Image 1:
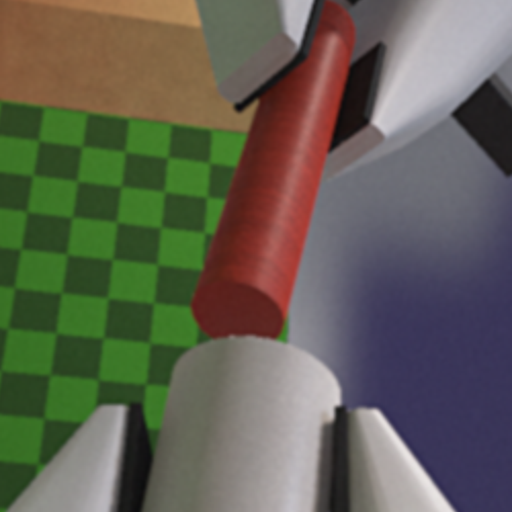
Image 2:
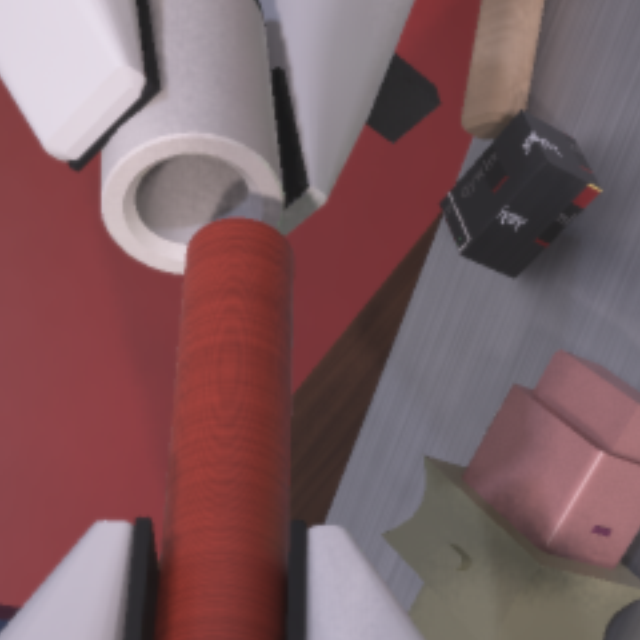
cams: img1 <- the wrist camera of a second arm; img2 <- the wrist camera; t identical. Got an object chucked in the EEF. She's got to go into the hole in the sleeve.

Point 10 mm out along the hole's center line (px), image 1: (265,333)
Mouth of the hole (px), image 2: (193,209)
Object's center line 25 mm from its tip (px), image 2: (232,409)
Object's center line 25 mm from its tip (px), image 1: (269,204)
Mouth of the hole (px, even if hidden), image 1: (256,388)
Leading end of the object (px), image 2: (240,259)
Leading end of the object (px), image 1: (237,315)
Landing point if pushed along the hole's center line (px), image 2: (235,207)
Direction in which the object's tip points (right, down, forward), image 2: [0.00, -0.85, 0.53]
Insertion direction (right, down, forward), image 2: [-0.09, -0.85, 0.52]
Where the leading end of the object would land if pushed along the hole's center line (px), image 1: (227,368)
